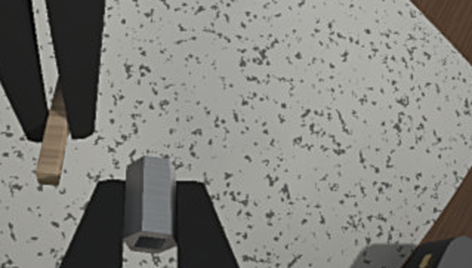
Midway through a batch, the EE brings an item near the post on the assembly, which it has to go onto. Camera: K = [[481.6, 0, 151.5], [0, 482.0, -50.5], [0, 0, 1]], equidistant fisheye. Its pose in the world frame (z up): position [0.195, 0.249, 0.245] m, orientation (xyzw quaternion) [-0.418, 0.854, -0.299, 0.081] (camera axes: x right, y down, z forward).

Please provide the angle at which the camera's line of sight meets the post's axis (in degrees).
56°

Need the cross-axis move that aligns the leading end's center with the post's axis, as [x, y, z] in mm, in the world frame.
[16.3, 24.5, -10.4]

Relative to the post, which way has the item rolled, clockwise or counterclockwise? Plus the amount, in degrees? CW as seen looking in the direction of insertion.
Clockwise, 14°

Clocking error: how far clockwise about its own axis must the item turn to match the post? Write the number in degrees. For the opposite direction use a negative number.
-14

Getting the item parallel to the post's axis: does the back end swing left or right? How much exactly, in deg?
0°

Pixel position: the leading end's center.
[151, 168]

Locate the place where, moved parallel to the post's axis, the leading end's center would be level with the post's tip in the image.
[151, 168]

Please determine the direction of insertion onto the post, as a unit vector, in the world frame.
[0.64, -0.62, -0.45]

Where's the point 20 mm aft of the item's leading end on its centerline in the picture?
[150, 231]

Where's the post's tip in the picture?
[47, 179]

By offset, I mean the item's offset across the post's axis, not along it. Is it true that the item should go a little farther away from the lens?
Yes

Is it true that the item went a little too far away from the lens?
No

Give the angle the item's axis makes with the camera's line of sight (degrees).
55°

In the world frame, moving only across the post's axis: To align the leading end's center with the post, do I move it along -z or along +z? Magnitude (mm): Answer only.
-z, 10.4 mm

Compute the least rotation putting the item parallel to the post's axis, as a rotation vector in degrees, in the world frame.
[1, 1, 0]

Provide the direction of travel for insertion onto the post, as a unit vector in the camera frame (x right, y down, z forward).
[0.01, -0.46, 0.89]

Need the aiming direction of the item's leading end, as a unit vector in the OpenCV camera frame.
[0.01, -0.48, 0.88]
